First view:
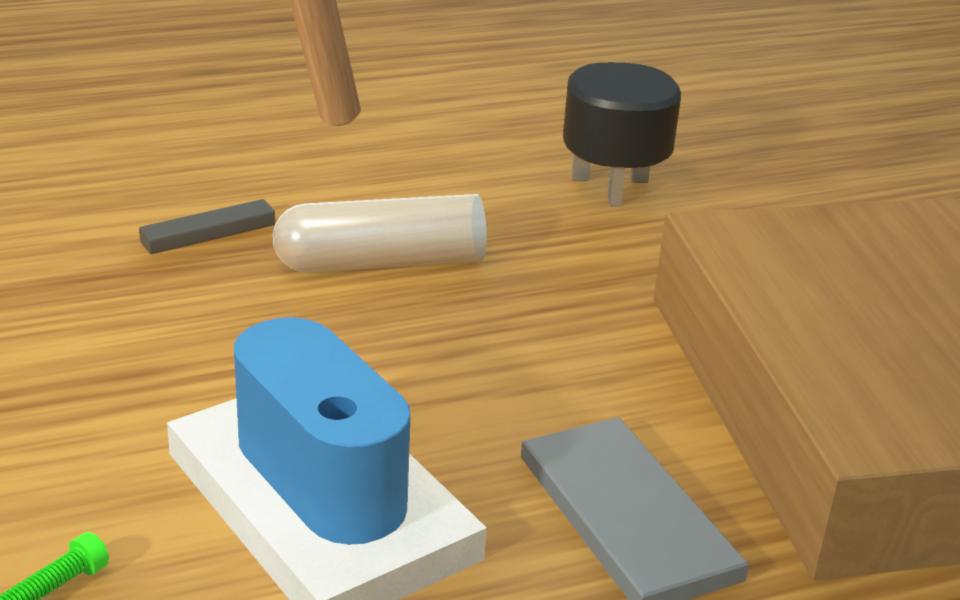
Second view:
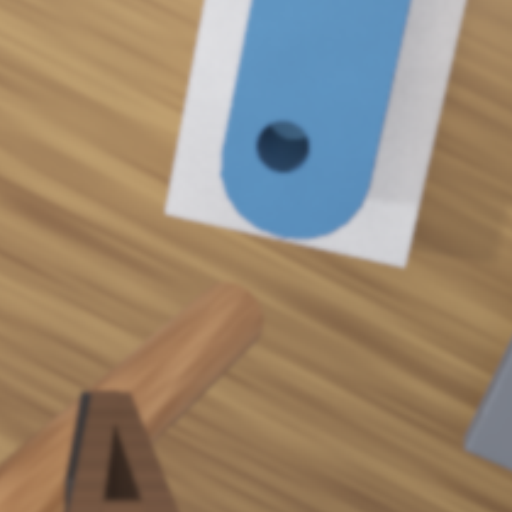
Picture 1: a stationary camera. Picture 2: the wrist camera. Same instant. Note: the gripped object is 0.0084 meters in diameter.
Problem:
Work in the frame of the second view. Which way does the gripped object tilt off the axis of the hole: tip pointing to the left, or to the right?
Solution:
Right
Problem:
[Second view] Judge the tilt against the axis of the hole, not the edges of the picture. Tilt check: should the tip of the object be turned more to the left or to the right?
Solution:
left
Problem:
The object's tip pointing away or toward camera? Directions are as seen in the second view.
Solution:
toward
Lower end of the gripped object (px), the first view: (341, 116)
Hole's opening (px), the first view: (337, 408)
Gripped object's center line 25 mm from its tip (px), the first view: (315, 10)
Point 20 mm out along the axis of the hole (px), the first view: (337, 335)
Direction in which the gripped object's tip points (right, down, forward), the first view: [0.12, 0.70, 0.70]
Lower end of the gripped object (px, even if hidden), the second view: (234, 312)
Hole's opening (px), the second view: (283, 147)
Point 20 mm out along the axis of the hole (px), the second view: (271, 180)
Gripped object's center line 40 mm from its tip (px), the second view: (72, 461)
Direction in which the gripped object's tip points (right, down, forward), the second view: [0.41, -0.20, 0.89]
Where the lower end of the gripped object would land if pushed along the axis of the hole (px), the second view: (286, 151)
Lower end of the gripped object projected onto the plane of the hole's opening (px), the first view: (341, 408)
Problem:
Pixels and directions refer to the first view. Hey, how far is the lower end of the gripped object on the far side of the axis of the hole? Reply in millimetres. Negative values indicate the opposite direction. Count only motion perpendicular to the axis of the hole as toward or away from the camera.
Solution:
0
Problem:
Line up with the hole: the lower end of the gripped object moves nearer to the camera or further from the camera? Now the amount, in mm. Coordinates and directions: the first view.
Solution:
0 mm
